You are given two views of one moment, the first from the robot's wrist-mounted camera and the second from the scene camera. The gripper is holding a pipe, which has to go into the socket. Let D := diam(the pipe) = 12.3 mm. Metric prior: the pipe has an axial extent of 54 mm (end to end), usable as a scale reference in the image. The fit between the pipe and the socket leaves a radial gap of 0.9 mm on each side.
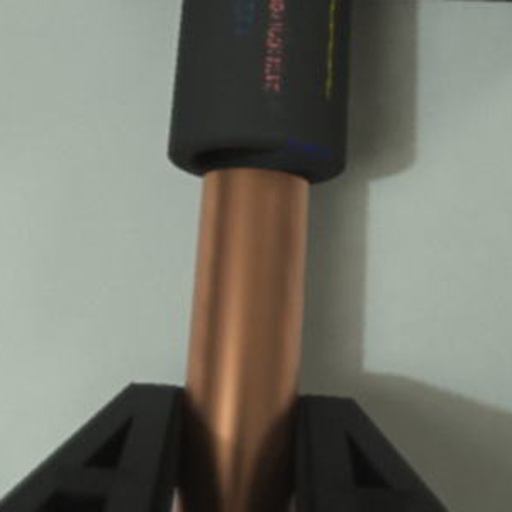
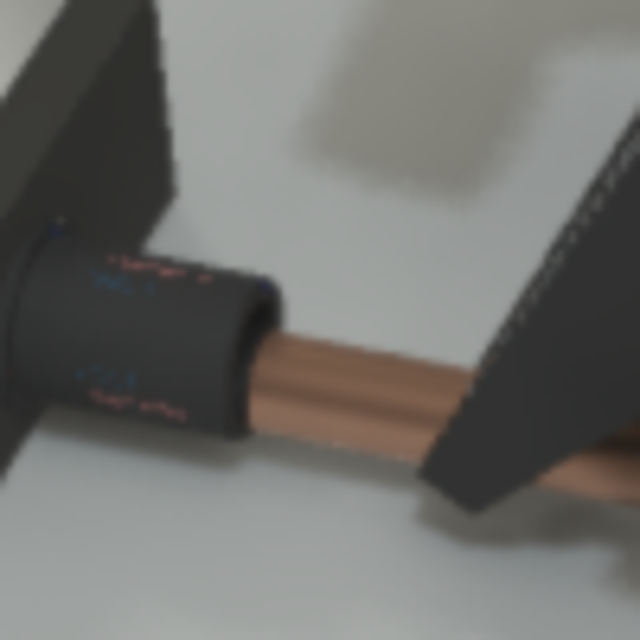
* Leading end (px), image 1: (255, 182)
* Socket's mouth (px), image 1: (256, 165)
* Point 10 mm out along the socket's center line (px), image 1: (250, 253)
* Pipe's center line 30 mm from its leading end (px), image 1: (237, 458)
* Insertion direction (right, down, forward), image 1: [0.07, -0.95, 0.31]
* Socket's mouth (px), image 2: (255, 360)
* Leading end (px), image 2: (267, 380)
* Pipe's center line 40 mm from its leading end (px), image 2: (584, 443)
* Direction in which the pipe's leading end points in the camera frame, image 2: [-0.95, -0.18, 0.26]
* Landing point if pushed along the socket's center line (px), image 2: (257, 378)
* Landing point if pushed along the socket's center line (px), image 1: (256, 172)

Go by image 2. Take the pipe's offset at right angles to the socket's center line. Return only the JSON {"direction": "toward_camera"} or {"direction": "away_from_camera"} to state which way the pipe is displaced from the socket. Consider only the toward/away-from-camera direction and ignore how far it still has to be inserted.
{"direction": "away_from_camera"}

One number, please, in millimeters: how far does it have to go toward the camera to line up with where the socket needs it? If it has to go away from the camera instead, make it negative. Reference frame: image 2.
+1.9 mm

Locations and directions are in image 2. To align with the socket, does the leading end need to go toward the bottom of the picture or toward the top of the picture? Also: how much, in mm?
Up, 2.1 mm

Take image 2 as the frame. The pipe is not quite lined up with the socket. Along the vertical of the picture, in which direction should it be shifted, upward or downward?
Upward
